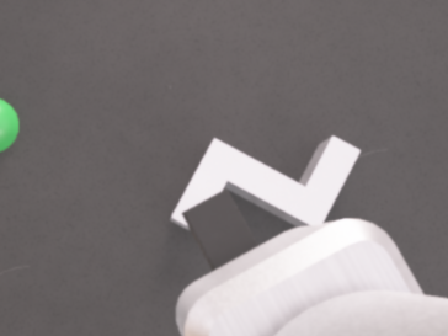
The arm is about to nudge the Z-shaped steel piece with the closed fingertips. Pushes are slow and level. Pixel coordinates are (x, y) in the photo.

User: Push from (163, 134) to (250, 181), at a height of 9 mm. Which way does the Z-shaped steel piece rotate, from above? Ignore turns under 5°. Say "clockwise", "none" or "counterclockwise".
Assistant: none

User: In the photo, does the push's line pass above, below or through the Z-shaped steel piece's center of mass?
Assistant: Through it

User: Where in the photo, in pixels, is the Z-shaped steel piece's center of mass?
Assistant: (261, 186)
